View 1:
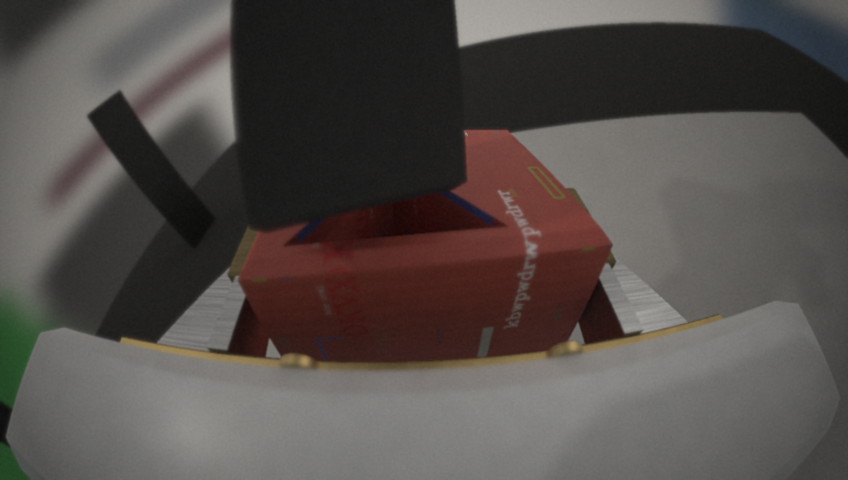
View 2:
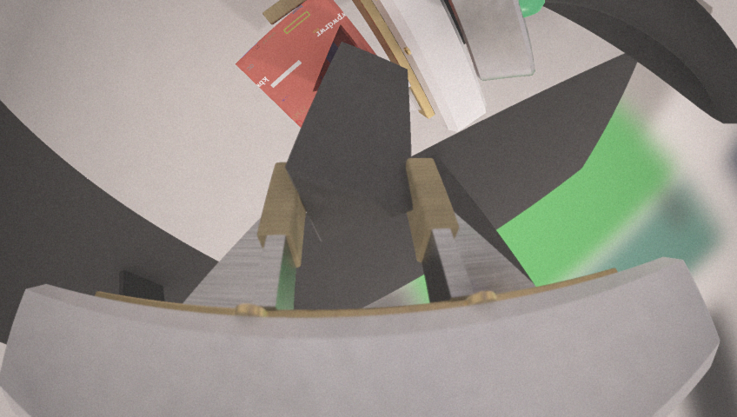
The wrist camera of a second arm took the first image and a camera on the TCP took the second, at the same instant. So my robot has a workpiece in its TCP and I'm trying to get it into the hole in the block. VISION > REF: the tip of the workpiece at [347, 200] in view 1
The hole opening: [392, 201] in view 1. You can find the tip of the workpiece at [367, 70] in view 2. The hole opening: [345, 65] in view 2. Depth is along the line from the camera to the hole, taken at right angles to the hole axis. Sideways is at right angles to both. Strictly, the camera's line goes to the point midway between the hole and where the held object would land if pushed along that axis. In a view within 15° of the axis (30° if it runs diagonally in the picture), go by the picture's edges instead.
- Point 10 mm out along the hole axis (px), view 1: [388, 150]
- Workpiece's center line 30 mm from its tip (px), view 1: [332, 16]
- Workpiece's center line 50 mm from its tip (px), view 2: [354, 130]
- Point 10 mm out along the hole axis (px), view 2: [348, 69]
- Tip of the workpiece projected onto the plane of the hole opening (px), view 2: [365, 67]
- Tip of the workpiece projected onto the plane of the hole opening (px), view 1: [351, 226]

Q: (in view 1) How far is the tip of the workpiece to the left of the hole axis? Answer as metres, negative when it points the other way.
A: 0.0077

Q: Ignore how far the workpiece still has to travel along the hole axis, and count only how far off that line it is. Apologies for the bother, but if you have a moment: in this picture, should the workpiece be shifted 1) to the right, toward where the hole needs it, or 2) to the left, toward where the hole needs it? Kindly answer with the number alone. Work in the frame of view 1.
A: 1

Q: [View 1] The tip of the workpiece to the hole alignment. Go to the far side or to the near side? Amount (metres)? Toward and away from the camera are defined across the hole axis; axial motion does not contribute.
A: Far side, 0.0064 m

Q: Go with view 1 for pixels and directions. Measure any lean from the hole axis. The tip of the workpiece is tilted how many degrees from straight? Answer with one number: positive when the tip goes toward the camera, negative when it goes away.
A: +20°

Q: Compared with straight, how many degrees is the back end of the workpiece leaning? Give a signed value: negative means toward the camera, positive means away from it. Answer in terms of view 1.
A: +20°

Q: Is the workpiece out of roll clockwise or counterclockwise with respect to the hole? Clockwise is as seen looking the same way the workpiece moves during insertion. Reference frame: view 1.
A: Counterclockwise

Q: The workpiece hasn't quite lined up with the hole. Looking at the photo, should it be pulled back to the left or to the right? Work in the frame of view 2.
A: It should be pulled back to the left.

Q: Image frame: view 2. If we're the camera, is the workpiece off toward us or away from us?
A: away from us

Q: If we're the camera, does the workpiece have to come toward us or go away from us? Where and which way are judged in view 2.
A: toward us
